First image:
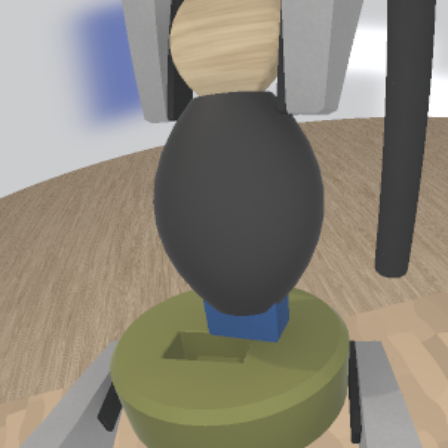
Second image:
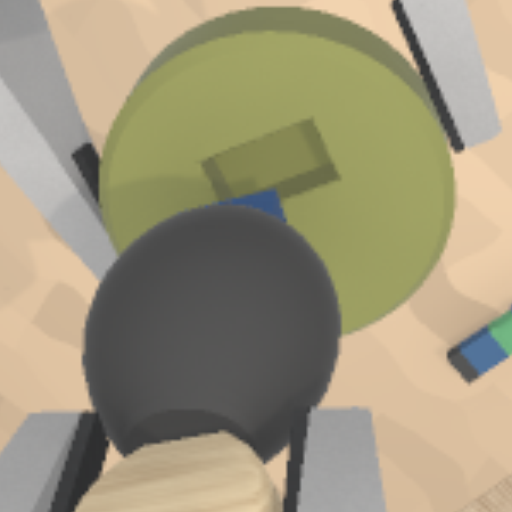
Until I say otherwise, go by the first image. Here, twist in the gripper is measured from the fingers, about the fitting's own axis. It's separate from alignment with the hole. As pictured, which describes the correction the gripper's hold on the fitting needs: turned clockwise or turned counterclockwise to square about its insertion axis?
It needs to be turned clockwise.

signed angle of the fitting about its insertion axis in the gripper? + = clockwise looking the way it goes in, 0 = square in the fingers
-11°

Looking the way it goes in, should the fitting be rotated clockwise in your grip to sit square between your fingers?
Yes

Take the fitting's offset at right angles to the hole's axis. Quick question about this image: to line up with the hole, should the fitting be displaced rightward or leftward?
It should be displaced leftward.

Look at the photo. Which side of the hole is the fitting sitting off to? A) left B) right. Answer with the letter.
B

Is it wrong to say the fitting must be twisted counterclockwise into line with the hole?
No

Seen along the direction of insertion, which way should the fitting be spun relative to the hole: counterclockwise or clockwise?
It should be spun counterclockwise.

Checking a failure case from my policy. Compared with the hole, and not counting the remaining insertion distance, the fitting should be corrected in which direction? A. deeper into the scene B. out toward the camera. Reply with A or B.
B

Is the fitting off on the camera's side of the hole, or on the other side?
the other side

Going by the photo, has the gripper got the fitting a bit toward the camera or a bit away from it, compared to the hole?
A bit away from the camera, 2.4 mm.
